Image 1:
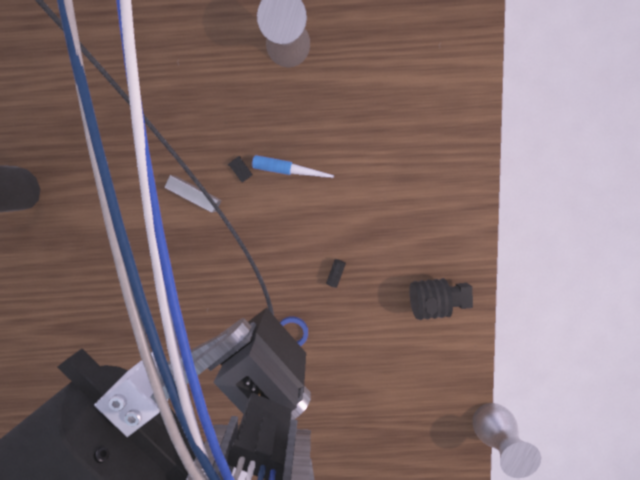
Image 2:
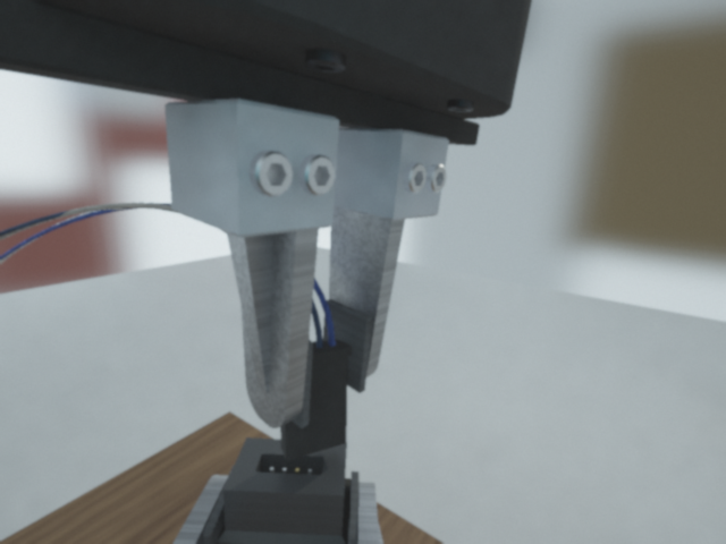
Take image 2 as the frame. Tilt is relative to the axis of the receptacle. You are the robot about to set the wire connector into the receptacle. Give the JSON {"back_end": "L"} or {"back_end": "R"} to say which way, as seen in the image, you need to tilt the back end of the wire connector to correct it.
{"back_end": "R"}
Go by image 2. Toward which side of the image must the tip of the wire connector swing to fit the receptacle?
Left
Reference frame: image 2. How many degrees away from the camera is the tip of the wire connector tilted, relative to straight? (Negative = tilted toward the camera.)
-4°
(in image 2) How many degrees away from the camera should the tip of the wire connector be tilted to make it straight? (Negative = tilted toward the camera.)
4°
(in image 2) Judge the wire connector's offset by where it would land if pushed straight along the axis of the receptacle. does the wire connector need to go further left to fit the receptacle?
yes
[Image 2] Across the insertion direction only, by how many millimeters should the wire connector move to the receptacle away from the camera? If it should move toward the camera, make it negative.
-1.9 mm
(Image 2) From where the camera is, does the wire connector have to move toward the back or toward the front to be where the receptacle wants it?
front
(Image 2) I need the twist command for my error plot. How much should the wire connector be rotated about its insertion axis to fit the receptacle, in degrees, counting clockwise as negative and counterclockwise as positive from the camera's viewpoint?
-26°
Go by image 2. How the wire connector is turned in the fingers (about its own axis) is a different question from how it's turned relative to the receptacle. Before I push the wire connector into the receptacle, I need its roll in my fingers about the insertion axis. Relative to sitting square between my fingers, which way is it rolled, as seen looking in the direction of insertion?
Clockwise
